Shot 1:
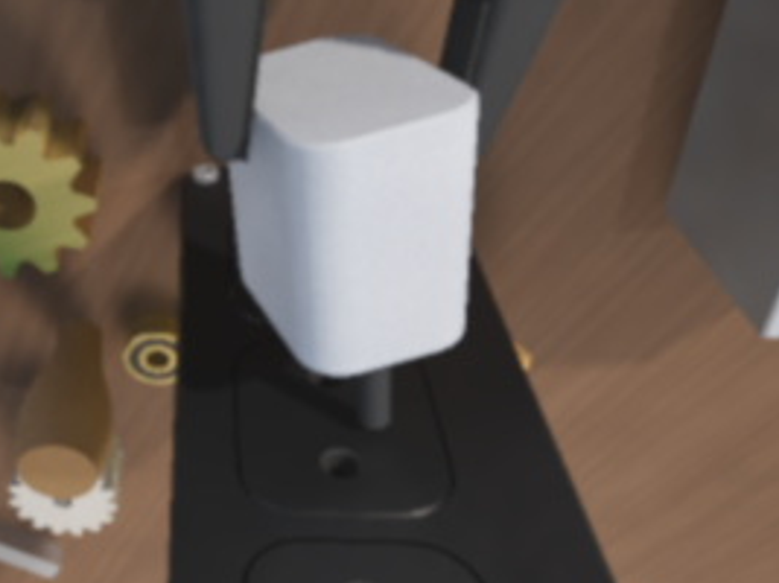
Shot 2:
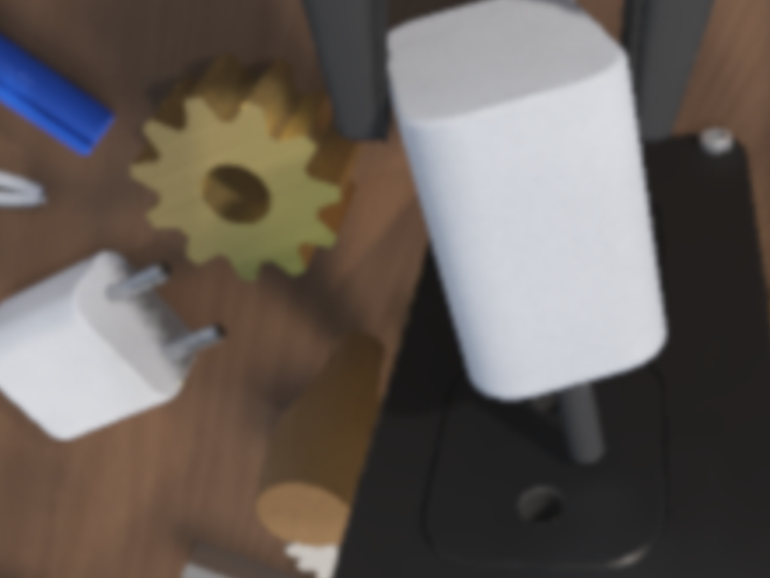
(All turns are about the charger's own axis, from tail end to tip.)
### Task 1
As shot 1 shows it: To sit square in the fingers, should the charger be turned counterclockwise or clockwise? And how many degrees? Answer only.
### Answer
clockwise, 9°
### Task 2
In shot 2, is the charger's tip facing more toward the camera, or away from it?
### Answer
away
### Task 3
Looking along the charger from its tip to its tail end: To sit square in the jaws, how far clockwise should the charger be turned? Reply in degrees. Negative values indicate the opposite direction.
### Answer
-9
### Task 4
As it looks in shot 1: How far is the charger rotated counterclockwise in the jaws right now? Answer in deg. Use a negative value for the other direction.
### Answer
9
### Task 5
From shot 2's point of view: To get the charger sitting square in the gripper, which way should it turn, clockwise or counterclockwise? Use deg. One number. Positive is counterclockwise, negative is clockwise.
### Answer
-9
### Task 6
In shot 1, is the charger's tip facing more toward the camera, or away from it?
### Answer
away
